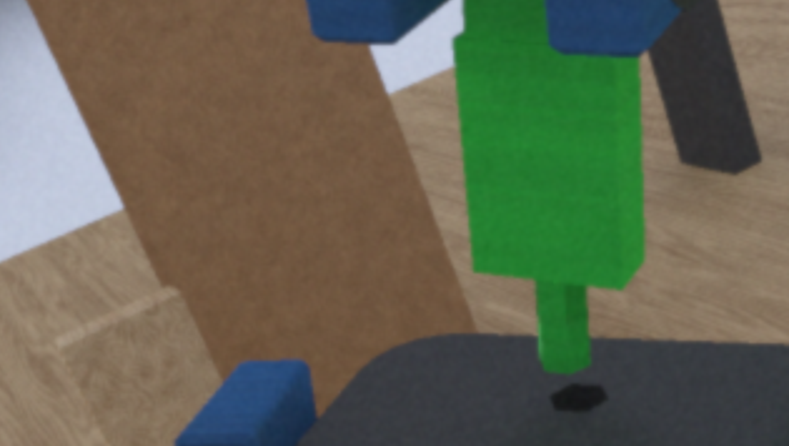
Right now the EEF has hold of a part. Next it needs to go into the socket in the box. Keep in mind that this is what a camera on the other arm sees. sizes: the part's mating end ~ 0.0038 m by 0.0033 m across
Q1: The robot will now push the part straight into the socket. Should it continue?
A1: No. Swing the part's tail end 4° to the left, pivoting on its leading end. Turn it 4° anticlockwise, as seen from its tail end. Shift the part 1 mm to the right and 1 mm toward the viewer. Then guide it straight in.
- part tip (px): (565, 362)
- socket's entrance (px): (578, 397)
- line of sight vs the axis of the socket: 61°
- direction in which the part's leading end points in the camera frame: [0.04, 0.86, 0.50]
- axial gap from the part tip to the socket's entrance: 2 mm
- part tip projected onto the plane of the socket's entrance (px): (569, 391)
